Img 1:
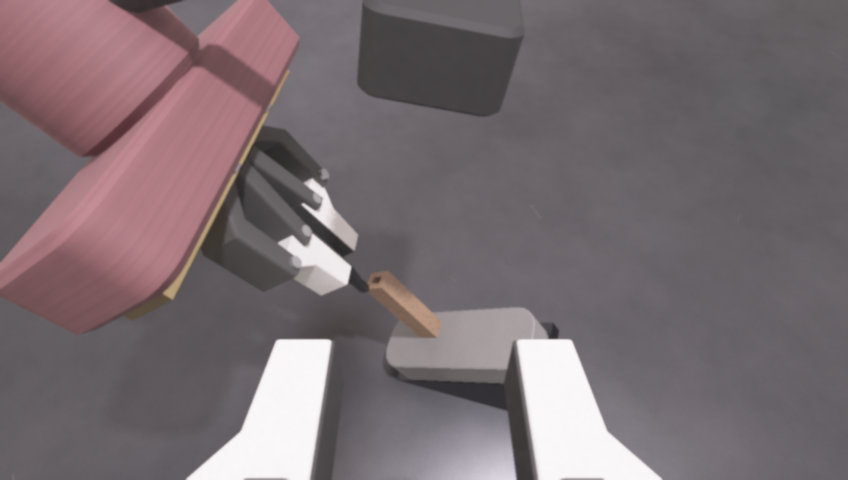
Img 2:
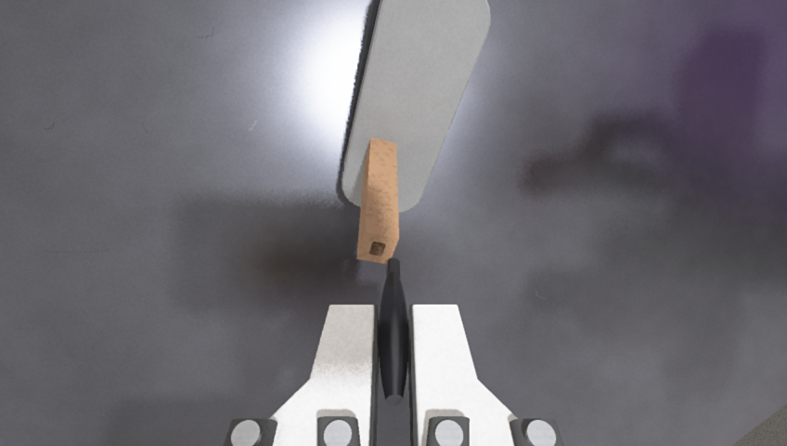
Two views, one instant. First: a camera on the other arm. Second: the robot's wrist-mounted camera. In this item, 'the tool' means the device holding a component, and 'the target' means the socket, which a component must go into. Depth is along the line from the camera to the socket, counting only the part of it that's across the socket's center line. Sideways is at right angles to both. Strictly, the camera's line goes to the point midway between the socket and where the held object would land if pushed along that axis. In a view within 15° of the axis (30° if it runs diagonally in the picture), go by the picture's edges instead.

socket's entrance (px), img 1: (376, 280)
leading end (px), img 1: (366, 290)
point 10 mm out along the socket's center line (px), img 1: (362, 267)
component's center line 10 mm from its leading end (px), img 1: (352, 277)
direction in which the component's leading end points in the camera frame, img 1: [0.55, 0.60, 0.59]
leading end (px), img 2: (392, 262)
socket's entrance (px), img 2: (377, 249)
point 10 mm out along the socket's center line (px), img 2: (376, 278)
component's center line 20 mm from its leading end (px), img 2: (393, 326)
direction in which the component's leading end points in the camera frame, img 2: [-0.01, -0.68, 0.74]
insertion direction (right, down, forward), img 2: [-0.01, -0.68, 0.74]
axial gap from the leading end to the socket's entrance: 0.1 mm
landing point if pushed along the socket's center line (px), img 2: (392, 261)
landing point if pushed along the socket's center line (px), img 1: (366, 290)
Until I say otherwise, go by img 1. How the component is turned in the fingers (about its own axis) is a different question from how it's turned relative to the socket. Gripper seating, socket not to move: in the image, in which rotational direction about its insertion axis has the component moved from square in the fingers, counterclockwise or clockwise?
Clockwise
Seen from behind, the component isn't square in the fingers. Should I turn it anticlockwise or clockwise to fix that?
anticlockwise
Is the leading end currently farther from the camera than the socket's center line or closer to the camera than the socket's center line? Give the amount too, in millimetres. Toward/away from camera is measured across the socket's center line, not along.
0.4 mm farther
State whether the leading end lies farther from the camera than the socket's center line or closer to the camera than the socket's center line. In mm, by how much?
0.4 mm farther
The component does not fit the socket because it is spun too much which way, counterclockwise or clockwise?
counterclockwise
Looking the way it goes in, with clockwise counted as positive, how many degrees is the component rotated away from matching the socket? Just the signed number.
-6
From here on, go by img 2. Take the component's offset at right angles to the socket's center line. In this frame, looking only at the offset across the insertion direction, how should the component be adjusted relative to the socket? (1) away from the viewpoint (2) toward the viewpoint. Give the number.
2
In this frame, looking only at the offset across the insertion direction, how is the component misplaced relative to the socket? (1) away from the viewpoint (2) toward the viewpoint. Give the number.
1
